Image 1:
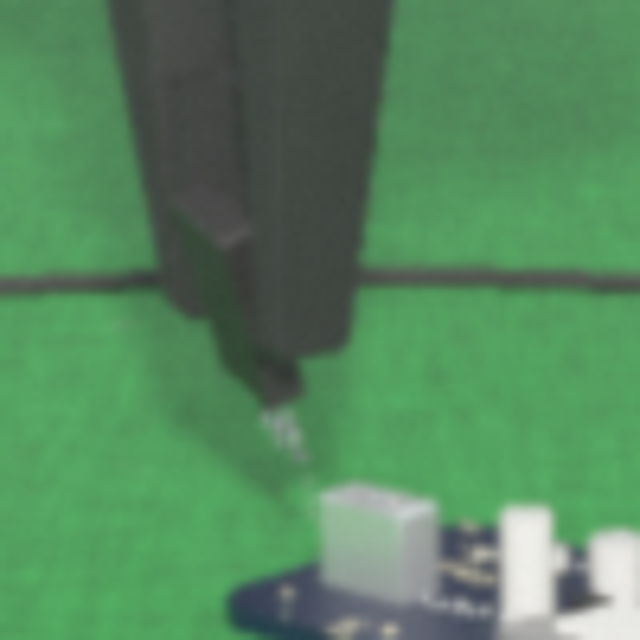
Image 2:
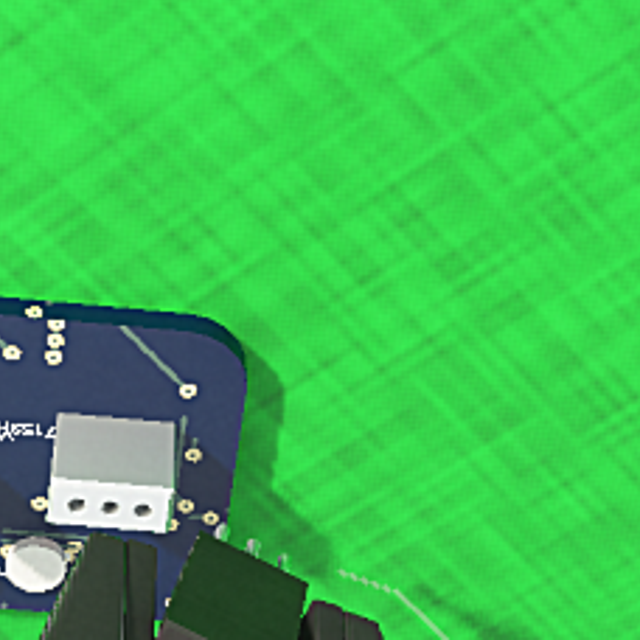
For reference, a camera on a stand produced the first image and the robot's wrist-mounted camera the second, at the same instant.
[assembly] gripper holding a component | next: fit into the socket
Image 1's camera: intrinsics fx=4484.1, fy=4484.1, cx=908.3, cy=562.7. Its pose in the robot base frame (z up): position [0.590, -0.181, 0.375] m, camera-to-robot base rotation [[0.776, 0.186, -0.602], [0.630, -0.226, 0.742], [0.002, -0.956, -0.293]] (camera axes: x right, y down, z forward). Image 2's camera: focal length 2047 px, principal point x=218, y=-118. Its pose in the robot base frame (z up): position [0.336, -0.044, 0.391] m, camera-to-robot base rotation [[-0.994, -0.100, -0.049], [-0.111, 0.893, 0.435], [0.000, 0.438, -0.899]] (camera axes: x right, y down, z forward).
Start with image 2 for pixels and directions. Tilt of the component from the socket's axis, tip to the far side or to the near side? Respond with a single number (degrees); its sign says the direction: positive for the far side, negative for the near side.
25.1
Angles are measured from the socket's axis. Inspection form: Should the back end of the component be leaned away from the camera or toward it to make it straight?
The back end should be leaned 25.1° away from the camera.
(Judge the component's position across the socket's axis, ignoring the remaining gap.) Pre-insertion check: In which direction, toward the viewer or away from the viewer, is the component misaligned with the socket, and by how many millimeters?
Away from the viewer, 0.7 mm
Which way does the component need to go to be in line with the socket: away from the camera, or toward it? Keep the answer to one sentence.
It needs to go toward the camera.
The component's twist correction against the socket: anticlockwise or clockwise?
The twist correction is anticlockwise.
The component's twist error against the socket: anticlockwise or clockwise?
The twist error is clockwise.
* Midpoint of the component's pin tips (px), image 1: x=282, y=443
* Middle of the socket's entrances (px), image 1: x=378, y=497
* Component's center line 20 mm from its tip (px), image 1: x=227, y=256
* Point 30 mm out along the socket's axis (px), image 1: x=365, y=139
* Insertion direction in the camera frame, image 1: [0.00, 0.96, 0.29]
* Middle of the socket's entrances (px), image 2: x=110, y=509
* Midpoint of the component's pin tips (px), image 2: x=253, y=545
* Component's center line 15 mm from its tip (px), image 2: x=232, y=619
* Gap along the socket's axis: 2.7 mm
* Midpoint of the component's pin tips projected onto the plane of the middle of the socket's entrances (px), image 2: x=253, y=519
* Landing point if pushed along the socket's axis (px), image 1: x=284, y=475
